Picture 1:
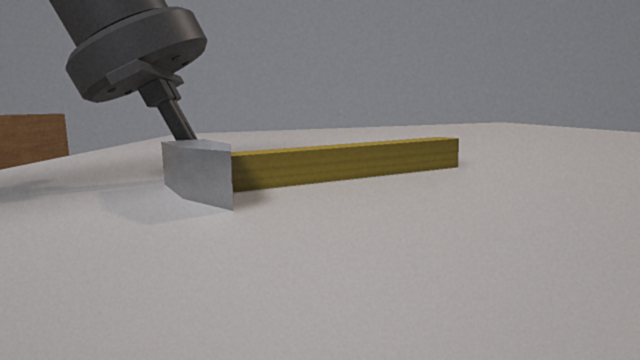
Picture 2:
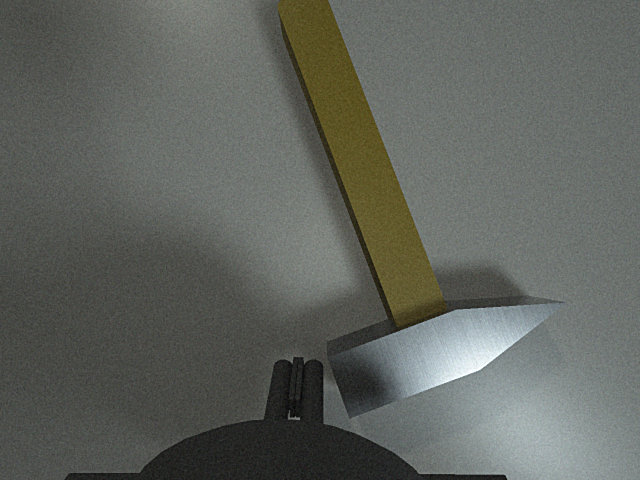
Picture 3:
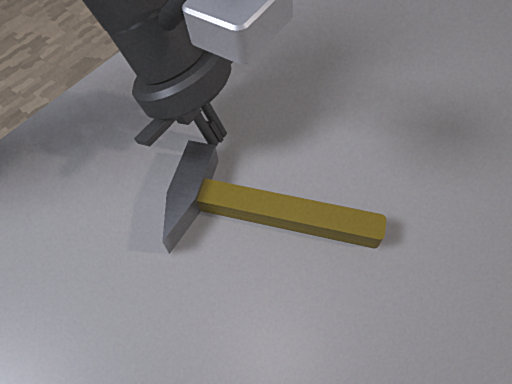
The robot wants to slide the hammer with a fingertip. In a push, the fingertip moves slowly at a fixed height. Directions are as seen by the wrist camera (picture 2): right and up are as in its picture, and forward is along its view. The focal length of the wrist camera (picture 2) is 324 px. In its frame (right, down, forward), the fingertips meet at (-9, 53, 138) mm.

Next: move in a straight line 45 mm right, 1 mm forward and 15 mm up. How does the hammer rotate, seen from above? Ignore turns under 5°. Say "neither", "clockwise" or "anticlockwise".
neither
